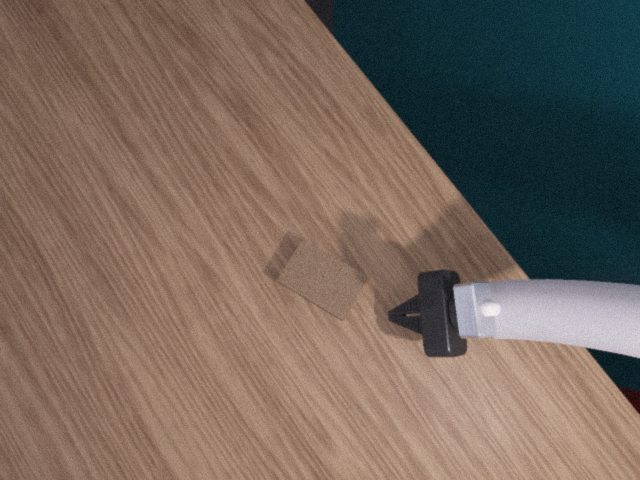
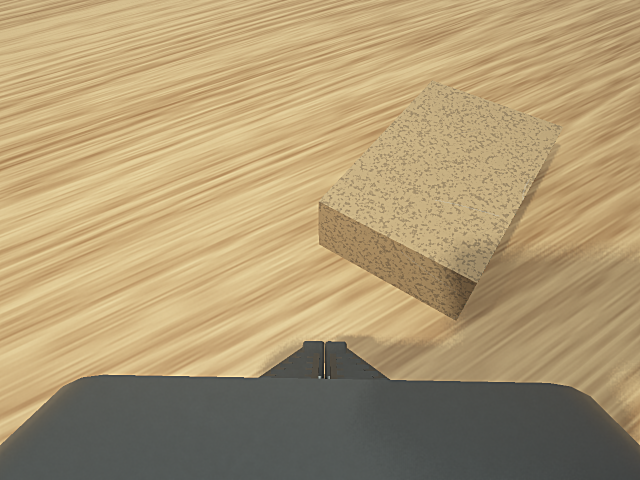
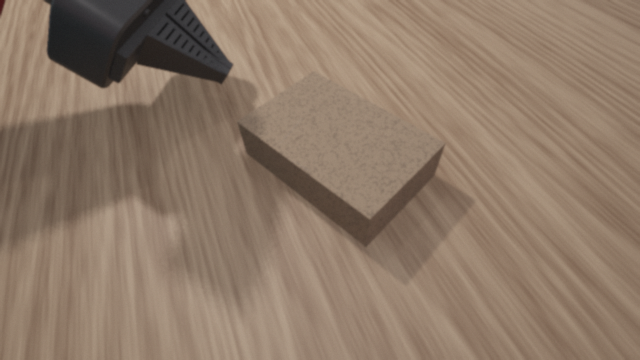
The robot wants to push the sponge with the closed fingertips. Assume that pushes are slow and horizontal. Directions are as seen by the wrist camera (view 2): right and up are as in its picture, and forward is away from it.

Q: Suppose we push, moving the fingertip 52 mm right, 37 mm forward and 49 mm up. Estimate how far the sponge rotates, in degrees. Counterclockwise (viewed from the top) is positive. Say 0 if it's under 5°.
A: 14
